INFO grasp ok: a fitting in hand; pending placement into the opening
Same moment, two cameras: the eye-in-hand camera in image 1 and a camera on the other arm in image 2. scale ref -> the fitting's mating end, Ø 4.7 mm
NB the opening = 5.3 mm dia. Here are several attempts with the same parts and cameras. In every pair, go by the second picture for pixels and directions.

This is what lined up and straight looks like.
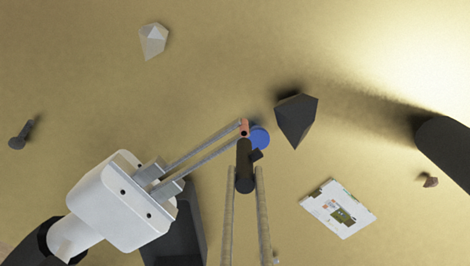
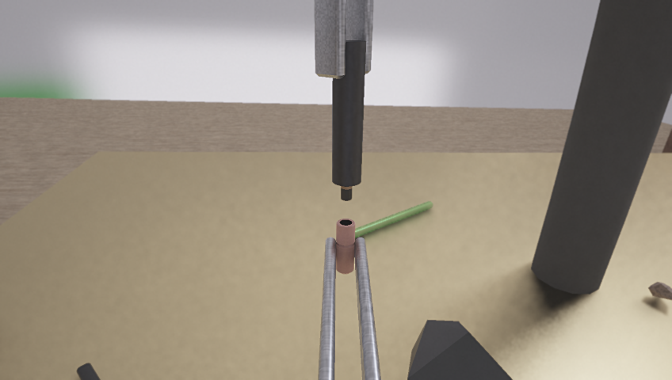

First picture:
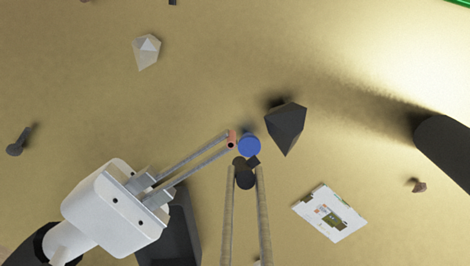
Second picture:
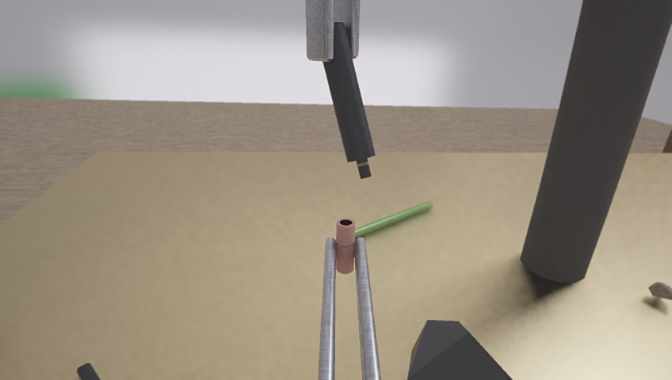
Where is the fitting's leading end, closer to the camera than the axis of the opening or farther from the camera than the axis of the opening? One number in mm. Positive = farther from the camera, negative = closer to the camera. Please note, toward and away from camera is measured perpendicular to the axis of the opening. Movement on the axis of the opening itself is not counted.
+3.5
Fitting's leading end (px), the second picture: (366, 177)
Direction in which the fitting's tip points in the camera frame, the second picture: [0.24, 0.96, 0.12]

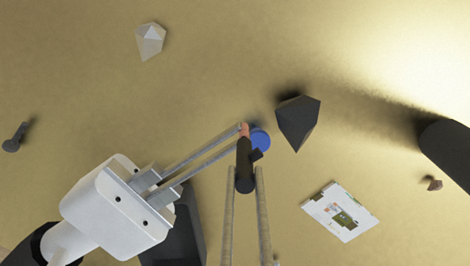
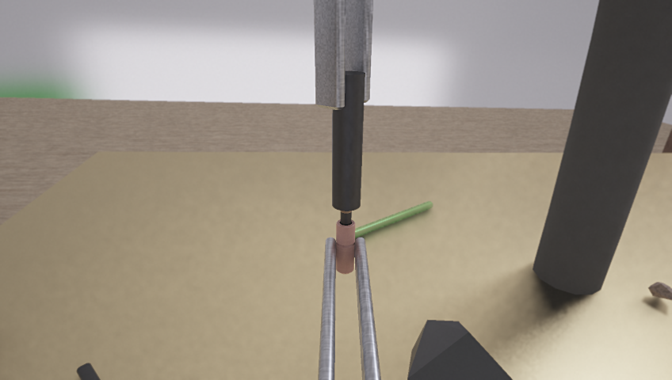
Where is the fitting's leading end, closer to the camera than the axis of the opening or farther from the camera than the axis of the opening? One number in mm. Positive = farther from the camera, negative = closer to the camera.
+0.1
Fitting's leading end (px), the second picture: (345, 221)
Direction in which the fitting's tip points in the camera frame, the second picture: [-0.01, 0.92, 0.40]

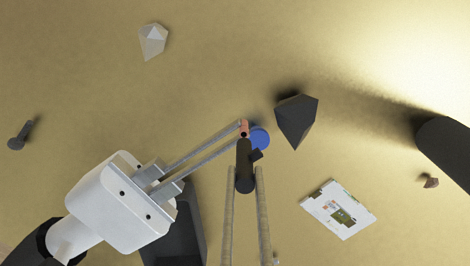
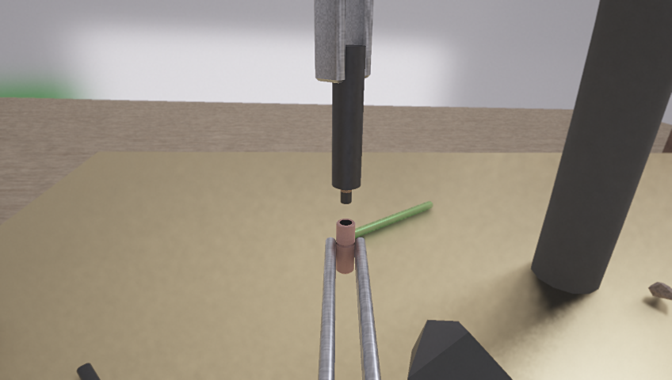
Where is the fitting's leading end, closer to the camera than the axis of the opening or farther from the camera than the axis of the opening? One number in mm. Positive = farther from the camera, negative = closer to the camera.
+0.1
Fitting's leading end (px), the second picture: (345, 202)
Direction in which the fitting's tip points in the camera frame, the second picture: [-0.01, 0.92, 0.40]
